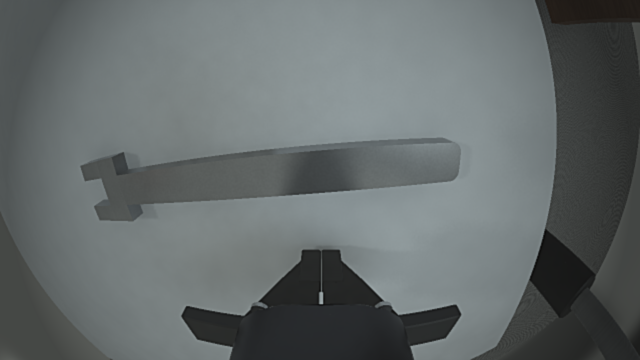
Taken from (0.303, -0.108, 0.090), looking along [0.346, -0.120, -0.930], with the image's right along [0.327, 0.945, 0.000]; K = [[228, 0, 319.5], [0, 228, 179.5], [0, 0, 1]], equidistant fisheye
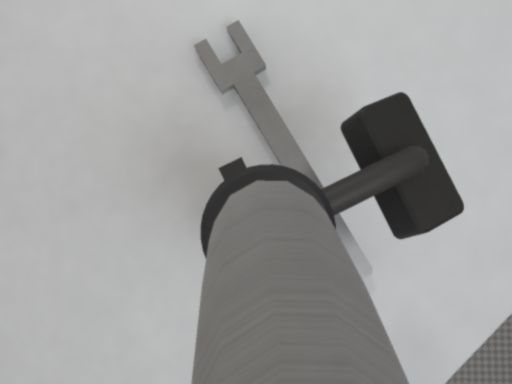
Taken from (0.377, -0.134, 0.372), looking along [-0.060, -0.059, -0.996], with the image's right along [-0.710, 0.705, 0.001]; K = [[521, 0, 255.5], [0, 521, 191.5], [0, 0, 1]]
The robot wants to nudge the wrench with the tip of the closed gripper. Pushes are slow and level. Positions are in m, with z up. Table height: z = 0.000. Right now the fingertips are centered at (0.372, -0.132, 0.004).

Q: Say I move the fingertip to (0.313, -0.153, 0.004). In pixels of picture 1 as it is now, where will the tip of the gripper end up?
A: (225, 158)

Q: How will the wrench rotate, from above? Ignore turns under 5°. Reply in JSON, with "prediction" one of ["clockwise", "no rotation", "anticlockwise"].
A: {"prediction": "anticlockwise"}

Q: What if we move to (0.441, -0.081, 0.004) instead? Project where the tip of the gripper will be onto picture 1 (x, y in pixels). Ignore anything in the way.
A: (427, 303)

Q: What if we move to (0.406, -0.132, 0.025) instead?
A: (342, 325)

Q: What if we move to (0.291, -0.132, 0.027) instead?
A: (228, 86)
